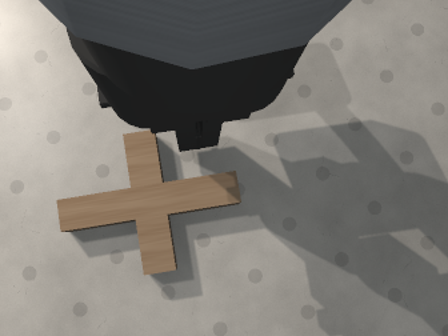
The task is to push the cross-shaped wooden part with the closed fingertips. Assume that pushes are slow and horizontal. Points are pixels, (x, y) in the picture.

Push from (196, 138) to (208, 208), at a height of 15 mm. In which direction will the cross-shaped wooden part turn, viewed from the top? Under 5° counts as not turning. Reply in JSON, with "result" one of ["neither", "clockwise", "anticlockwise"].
{"result": "clockwise"}

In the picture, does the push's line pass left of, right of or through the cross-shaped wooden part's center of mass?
Right of it

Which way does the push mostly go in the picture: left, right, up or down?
down
